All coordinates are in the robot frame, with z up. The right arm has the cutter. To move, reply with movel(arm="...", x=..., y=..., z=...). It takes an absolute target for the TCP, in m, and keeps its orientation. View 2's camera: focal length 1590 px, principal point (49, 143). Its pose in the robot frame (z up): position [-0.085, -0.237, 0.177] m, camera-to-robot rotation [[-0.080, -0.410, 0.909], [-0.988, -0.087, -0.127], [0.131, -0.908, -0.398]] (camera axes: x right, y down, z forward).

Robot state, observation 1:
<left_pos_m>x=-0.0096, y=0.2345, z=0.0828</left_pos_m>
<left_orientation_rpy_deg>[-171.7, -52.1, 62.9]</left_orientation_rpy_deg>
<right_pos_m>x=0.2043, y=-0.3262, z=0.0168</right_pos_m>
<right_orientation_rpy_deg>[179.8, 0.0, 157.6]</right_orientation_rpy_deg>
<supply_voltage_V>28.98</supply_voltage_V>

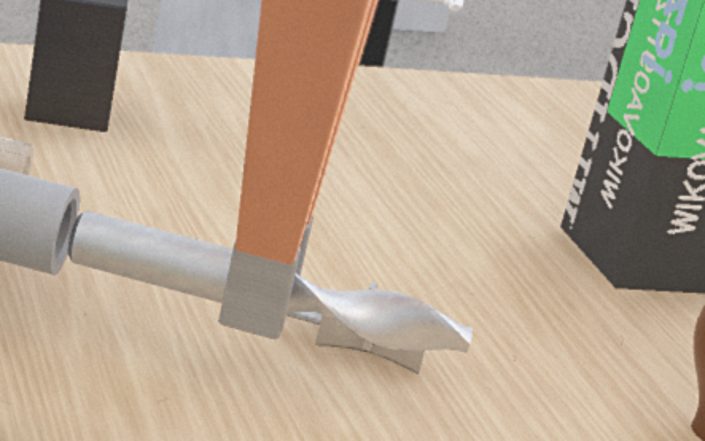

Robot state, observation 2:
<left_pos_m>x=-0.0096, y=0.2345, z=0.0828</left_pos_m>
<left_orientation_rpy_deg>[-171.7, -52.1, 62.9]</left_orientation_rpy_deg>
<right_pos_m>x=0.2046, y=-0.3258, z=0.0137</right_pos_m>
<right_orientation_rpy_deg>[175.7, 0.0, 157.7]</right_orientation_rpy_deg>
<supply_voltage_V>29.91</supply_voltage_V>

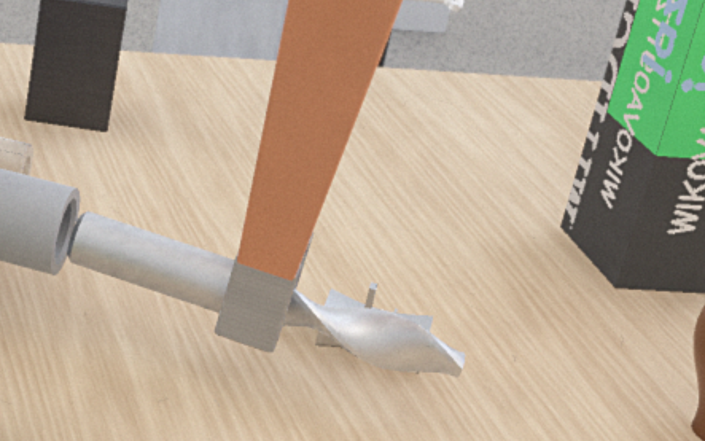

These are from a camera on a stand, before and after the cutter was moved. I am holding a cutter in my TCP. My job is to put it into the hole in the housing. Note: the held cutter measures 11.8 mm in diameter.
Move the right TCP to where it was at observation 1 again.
movel(arm="right", x=0.2043, y=-0.3262, z=0.0168)
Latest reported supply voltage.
29.91 V
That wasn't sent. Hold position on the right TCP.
movel(arm="right", x=0.2046, y=-0.3258, z=0.0137)
